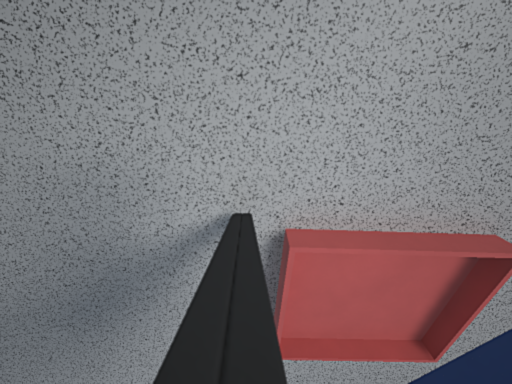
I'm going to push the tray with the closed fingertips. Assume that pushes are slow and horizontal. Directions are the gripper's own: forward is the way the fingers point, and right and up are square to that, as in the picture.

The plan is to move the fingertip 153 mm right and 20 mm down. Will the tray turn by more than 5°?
No
